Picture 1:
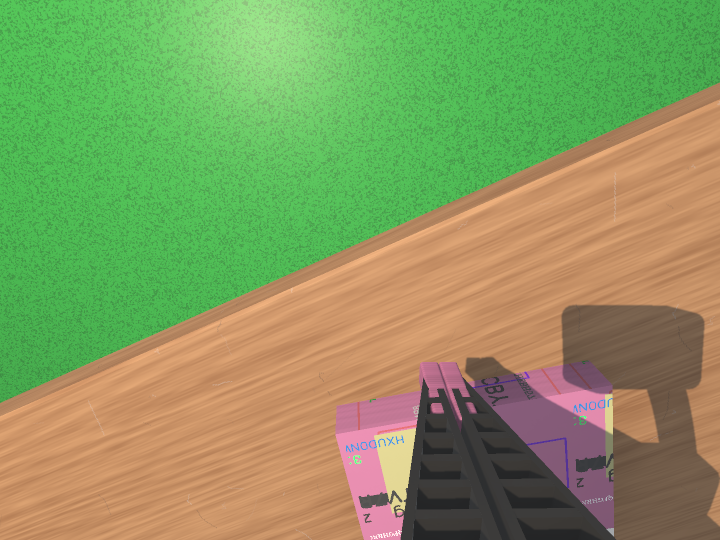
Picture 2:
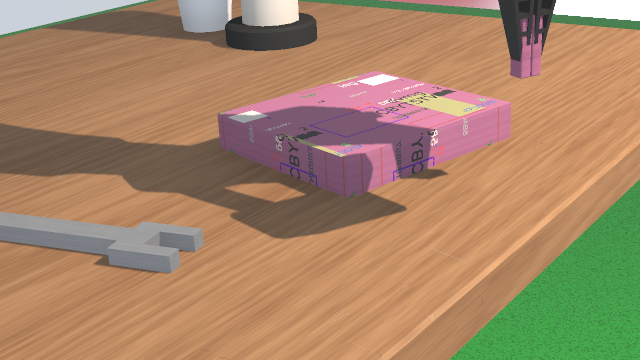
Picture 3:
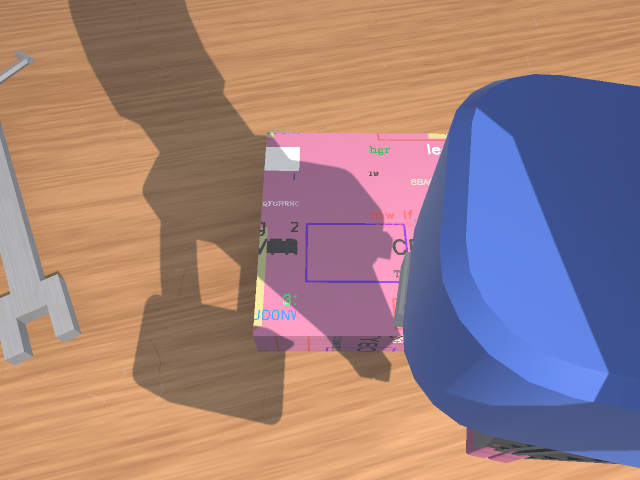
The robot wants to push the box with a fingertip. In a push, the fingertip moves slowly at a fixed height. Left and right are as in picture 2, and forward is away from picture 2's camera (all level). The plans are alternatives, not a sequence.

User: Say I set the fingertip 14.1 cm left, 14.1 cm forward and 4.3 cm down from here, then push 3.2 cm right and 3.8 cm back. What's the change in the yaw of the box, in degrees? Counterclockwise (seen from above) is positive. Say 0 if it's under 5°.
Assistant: 0

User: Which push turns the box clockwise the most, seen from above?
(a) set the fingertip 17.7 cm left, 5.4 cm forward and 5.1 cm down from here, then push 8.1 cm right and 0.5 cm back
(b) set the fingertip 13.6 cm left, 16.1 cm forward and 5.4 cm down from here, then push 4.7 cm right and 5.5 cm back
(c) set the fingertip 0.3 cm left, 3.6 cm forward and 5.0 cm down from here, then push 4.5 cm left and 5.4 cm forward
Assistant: (b)

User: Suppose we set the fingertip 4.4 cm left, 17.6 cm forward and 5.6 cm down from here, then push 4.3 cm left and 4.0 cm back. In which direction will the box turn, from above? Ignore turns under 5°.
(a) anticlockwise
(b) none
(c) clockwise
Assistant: a

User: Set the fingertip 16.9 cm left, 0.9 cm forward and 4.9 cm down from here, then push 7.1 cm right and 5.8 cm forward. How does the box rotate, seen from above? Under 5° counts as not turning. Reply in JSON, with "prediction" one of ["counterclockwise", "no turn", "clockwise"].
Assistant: {"prediction": "no turn"}

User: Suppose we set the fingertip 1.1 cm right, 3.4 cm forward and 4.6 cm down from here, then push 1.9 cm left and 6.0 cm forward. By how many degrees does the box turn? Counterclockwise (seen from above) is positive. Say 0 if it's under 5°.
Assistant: 16

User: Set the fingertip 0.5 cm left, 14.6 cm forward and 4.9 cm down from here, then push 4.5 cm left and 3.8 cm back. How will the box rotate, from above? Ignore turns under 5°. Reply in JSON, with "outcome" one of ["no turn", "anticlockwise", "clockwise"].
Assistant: {"outcome": "no turn"}

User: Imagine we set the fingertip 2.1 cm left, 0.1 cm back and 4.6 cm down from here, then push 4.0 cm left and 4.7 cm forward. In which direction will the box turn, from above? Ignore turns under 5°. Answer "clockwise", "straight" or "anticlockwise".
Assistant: straight

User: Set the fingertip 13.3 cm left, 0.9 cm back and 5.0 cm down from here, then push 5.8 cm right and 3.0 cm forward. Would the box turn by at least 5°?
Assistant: Yes.

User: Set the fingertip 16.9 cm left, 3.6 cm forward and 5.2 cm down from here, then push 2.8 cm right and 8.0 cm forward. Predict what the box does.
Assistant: It slides, and turns clockwise by about 35° (seen from above).
